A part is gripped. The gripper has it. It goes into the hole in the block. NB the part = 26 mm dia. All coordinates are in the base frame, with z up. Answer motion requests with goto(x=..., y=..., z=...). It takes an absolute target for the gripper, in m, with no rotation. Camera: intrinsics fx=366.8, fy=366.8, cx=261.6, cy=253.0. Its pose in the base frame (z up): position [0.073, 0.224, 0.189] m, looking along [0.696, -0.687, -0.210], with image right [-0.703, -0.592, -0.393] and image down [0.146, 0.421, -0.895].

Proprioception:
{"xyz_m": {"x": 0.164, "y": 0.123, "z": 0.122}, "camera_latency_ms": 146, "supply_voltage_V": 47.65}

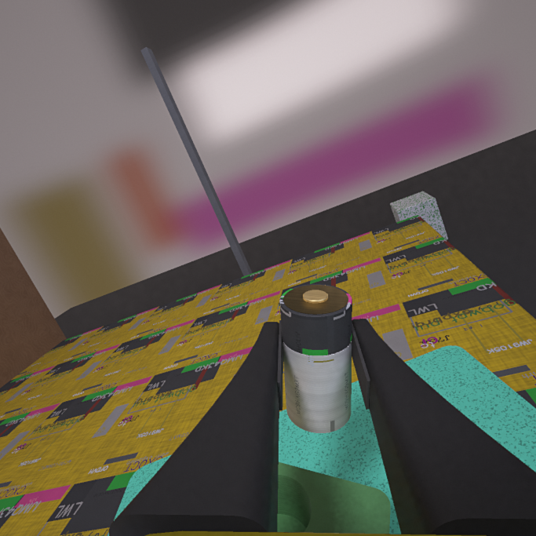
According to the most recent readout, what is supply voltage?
47.65 V
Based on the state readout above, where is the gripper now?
{"x": 0.164, "y": 0.123, "z": 0.122}
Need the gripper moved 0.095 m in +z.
goto(x=0.164, y=0.123, z=0.217)
